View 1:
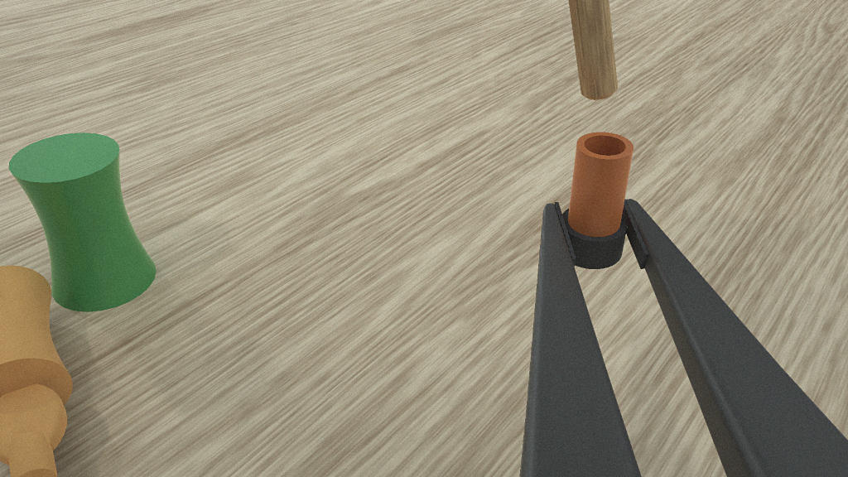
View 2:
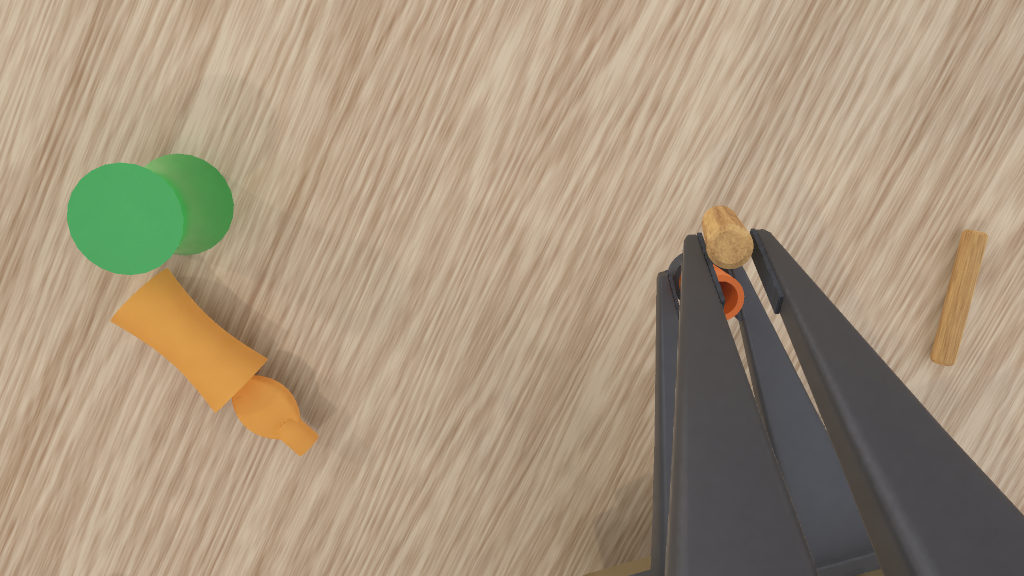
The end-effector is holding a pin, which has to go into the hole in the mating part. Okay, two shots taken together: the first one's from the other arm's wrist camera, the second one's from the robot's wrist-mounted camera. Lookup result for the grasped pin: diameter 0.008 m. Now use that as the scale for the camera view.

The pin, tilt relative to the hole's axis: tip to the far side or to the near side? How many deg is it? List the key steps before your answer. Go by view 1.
Tip at [599, 94]
10 mm back along its center line: [594, 51]
If it were straight, that would be at [605, 51]
The difference has a component of 0.5 px to the far side
At about 1.78 px/mm, that's 0.5 / 1.78 = 0.3 mm
Its back end leans asin(0.3 / 10) = 2° that way, so its tip points to the near side
So: near side, 2°
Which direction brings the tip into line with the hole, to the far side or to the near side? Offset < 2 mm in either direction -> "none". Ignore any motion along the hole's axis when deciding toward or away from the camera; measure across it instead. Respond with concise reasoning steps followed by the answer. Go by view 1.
View 1: tip at [599, 94], hole at [604, 145]
View 2: tip at [719, 222], hole at [720, 298]
Let g be the gap along the axis, d the offset away from view 1's camera, and s the offset to the right in view 1
s ≈ -2.5 mm
In view 1 it looks 11.0 mm out along the axis: 0.88 g + 0.48 d = 11.0
In view 2 it looks -13.1 mm across the axis (down is positive): -0.8 d - 0.6 s = -13.1
Solving: g = 2.5 mm, d = 18.2 mm
So: near side
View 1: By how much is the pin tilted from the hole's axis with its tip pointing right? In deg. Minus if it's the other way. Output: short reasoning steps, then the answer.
Tip at [599, 94]
10 mm back along its center line: [594, 51]
If it were straight, that would be at [605, 51]
The difference has a component of 11.0 px left
At about 4.8 px/mm, that's 11.0 / 4.8 = 2.3 mm
Its back end leans asin(2.3 / 10) = 13° that way, so its tip points right
So: +13
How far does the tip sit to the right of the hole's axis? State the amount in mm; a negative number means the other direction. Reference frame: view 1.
-2.5
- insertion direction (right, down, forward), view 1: [0.03, 0.80, 0.60]
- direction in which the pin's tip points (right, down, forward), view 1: [0.24, 0.82, 0.51]
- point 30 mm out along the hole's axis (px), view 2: [761, 331]
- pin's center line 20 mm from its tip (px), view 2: [723, 231]
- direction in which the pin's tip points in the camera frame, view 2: [0.21, -0.17, 0.96]
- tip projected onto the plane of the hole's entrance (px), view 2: [716, 221]
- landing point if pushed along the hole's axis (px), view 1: [598, 104]
